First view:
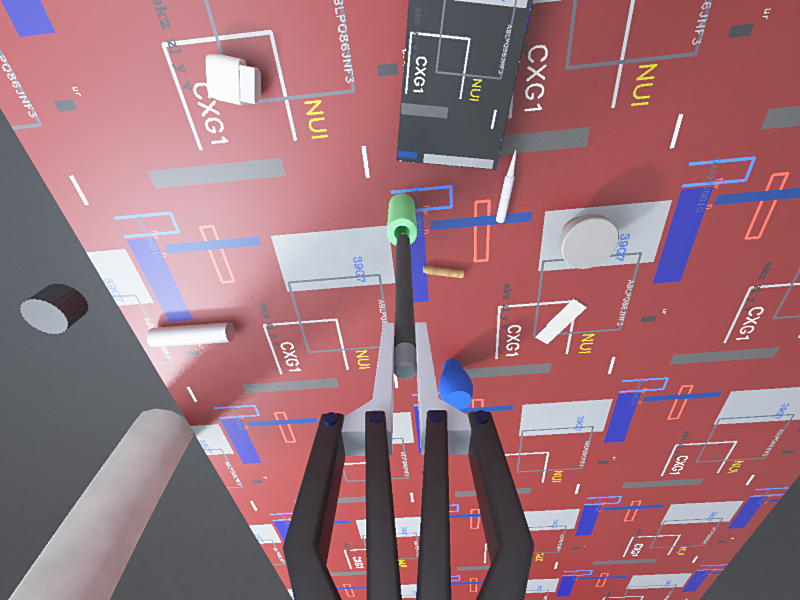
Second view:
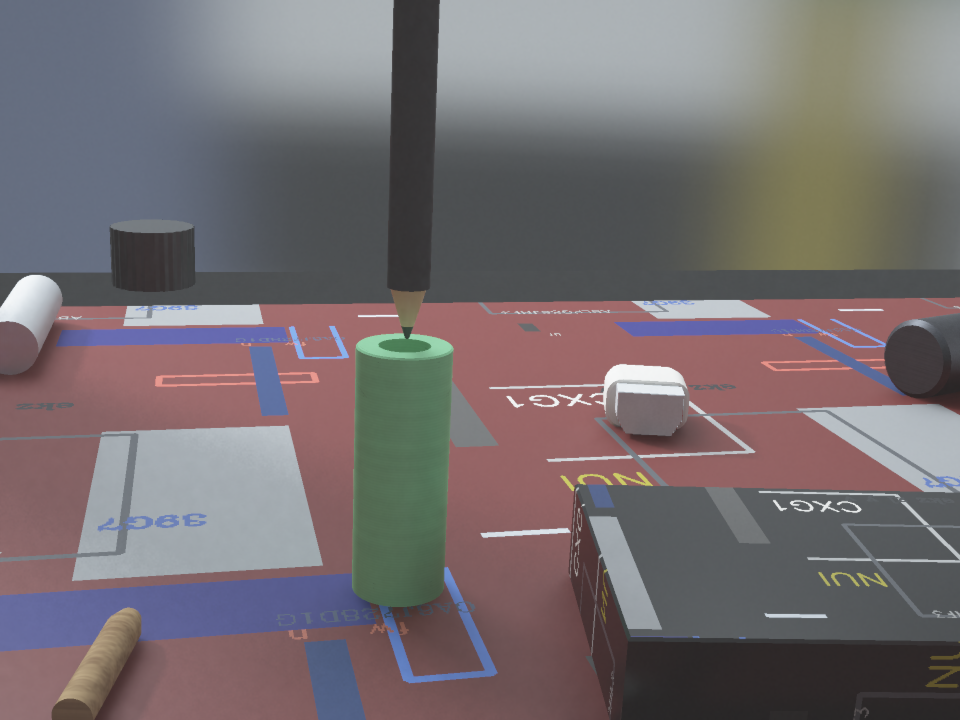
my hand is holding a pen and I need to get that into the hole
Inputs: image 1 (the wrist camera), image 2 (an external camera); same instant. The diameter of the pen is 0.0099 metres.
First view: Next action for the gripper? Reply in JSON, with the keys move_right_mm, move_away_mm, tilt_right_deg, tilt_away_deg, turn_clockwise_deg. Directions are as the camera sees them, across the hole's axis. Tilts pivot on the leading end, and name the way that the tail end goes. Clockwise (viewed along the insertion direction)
{"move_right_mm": -0.8, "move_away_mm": 0.4, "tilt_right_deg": 0, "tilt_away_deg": 0, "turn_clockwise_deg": 0}
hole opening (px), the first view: x=402, y=233
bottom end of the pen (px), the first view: x=403, y=233
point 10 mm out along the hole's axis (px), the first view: x=402, y=238
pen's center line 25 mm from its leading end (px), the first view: x=403, y=247
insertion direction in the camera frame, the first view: [0.00, -0.54, 0.84]
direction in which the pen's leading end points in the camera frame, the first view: [0.00, -0.54, 0.84]
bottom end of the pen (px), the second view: x=407, y=338
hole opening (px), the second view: x=404, y=345
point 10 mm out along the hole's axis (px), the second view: x=406, y=303
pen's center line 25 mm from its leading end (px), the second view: x=410, y=230
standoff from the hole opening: 1.9 mm
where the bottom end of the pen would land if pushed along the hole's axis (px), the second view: x=406, y=346
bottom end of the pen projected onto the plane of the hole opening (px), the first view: x=403, y=232
